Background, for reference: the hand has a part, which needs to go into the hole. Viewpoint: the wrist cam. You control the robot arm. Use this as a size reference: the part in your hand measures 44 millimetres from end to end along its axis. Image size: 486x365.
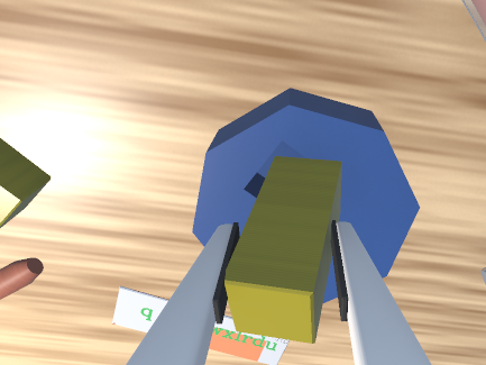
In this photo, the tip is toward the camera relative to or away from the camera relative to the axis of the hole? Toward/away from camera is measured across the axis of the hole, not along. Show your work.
Tip at (309, 184), hole at (288, 184)
Gap along the axis ≈ 4.8 mm
Pushed straight in, it lands at (308, 177)
Its miss has a component of 6.9 px toward the camera
Scale that way ≈ 3.14 px/mm
Offset = 6.9 / 3.14 = 2.2 mm
Answer: toward

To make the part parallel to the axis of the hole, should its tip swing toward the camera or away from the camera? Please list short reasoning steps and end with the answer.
Tip at (309, 184)
30 mm back along its center line: (285, 265)
If it were straight, that would be at (312, 242)
The difference has a component of 26.2 px away from the camera
At about 3.73 px/mm, that's 26.2 / 3.73 = 7.0 mm
Its tail end leans asin(7.0 / 30) = 13° that way, so its tip points toward the camera
Answer: away

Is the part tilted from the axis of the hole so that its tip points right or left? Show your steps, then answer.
Tip at (309, 184)
30 mm back along its center line: (285, 265)
If it were straight, that would be at (312, 242)
The difference has a component of 27.8 px left
At about 4.51 px/mm, that's 27.8 / 4.51 = 6.2 mm
Its tail end leans asin(6.2 / 30) = 12° that way, so its tip points right
Answer: right

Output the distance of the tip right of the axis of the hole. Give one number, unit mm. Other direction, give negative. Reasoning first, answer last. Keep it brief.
Tip at (309, 184), hole at (288, 184)
Gap along the axis ≈ 4.8 mm
Pushed straight in, it lands at (308, 177)
Its miss has a component of 20.4 px right
Scale that way ≈ 3.43 px/mm
Offset = 20.4 / 3.43 = 5.9 mm
Answer: 5.9
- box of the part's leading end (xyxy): [277, 156, 340, 209]
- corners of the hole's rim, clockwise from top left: (282, 140), (334, 179), (294, 223), (243, 189)
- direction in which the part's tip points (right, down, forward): [0.20, -0.67, 0.71]
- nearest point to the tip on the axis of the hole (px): (288, 191)
